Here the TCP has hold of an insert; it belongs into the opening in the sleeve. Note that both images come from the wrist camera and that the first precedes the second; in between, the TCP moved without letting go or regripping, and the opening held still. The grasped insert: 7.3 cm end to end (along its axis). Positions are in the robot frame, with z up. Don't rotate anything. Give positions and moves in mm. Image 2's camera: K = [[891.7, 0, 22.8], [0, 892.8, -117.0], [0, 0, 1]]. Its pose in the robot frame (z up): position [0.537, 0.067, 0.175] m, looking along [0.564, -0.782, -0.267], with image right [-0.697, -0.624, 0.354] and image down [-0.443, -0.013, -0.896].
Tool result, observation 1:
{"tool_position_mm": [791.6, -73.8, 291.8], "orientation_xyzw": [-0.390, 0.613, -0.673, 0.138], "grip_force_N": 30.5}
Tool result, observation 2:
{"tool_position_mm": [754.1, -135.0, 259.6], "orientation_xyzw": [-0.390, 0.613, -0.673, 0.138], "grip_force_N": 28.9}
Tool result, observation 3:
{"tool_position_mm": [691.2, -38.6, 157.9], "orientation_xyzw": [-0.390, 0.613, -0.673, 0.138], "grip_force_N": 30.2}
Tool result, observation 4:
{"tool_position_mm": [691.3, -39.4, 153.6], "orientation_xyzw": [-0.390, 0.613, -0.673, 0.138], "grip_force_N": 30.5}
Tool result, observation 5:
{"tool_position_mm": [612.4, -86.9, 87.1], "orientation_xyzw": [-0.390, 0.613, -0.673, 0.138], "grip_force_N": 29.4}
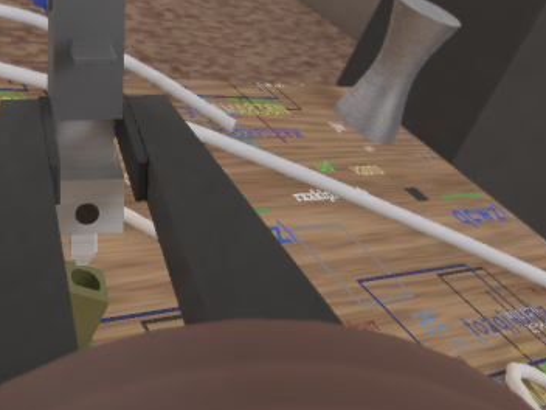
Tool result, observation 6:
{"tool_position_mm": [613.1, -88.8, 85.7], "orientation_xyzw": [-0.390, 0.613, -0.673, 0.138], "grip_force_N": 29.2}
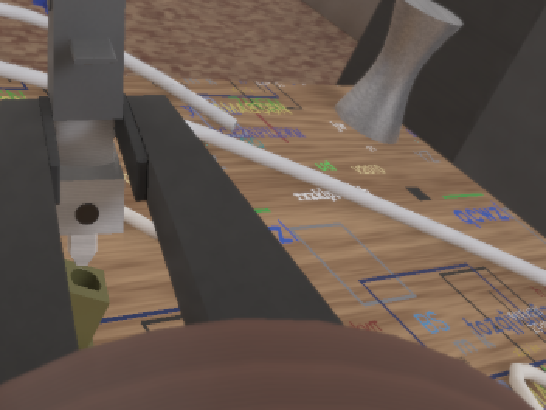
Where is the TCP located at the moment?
[613.1, -88.8, 85.7]
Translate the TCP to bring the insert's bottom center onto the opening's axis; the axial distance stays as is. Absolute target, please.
[611.9, -92.2, 85.7]
